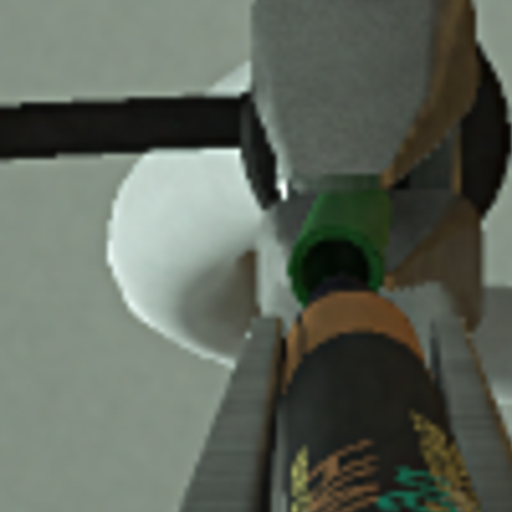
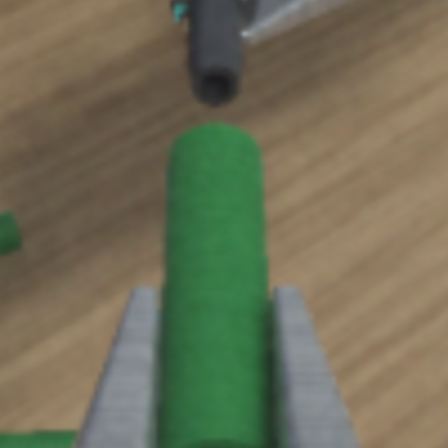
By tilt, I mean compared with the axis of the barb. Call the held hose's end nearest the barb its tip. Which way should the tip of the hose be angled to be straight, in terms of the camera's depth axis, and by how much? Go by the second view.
Away from the camera, 5°
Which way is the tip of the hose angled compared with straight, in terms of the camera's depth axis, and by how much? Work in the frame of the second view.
Toward the camera, 5°
